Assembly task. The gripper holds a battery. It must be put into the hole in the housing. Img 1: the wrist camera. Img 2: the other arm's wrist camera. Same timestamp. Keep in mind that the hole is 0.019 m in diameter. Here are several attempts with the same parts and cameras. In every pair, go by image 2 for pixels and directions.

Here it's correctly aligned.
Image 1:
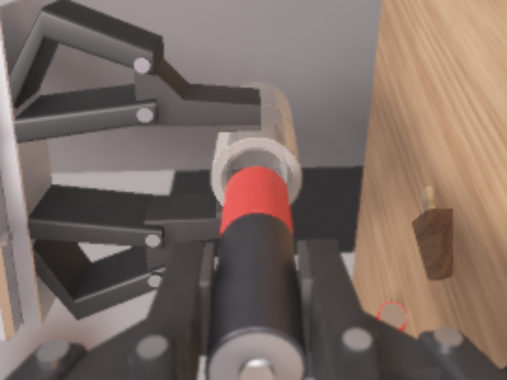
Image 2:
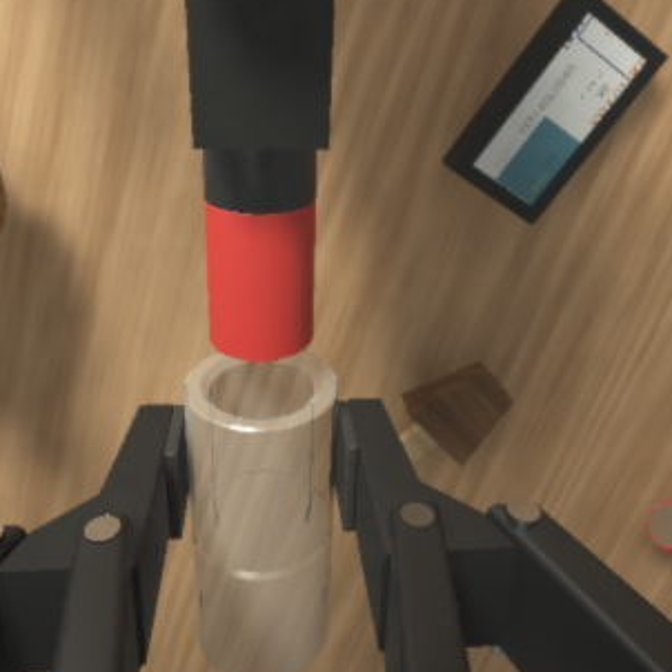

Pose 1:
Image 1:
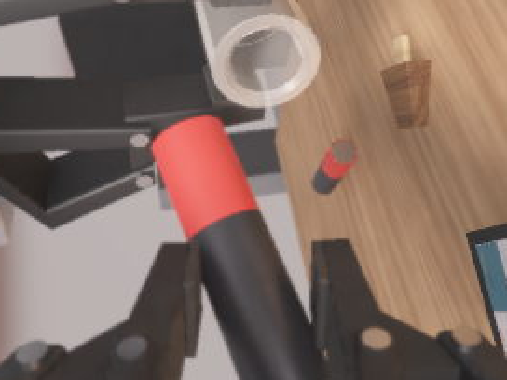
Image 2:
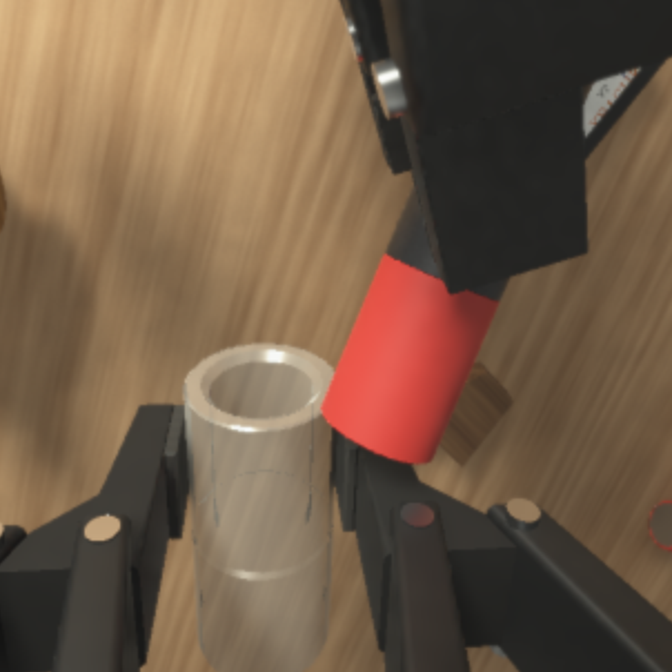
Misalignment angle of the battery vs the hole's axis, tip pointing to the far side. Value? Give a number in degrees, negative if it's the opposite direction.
-16.7
